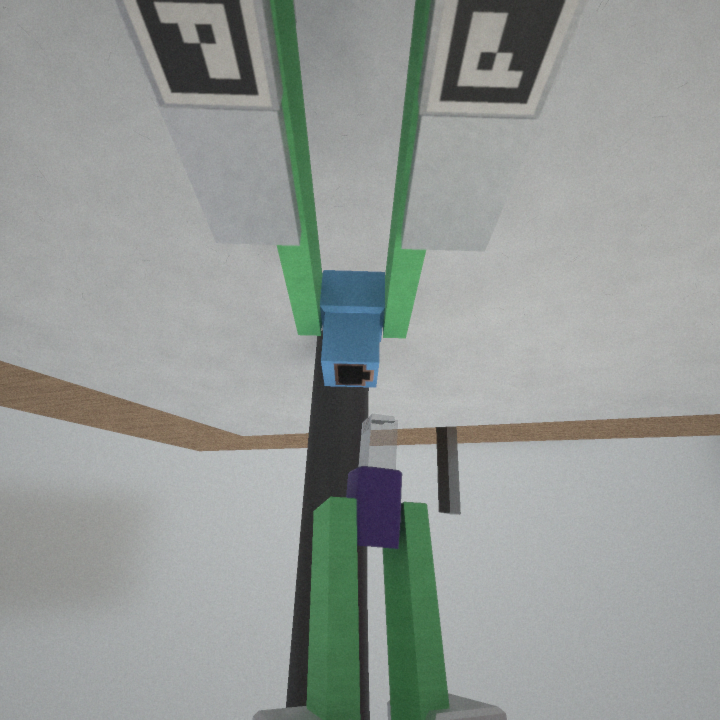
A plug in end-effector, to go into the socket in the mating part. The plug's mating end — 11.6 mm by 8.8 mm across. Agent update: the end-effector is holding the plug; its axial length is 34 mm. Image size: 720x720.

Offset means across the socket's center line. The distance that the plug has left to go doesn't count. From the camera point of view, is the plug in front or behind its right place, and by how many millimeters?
Behind, 8.7 mm
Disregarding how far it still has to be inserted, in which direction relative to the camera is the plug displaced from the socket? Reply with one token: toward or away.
away
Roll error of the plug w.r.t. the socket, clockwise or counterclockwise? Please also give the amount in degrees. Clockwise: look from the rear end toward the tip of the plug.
clockwise, 12.7 deg
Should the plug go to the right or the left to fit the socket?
It should go to the left.
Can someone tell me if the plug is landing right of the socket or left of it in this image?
It's landing right of it.
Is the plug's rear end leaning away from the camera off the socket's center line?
yes
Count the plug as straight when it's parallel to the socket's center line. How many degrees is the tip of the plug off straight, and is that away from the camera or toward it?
5.3°, toward the camera
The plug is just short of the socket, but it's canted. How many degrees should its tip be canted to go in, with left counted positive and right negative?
+3.4°
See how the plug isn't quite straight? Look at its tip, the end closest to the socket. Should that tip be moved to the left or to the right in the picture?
Left
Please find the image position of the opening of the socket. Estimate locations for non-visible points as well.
[350, 375]
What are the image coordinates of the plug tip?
[377, 419]
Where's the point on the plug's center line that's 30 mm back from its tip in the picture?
[370, 529]
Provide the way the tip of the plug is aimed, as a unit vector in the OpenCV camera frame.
[0.09, -0.92, 0.39]
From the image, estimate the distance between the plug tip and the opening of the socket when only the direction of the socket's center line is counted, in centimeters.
1.01 cm
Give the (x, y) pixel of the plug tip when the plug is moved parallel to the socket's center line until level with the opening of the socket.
[377, 388]
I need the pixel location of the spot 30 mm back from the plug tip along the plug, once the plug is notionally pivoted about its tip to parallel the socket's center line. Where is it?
[377, 529]
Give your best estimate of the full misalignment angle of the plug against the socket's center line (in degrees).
6.3 deg
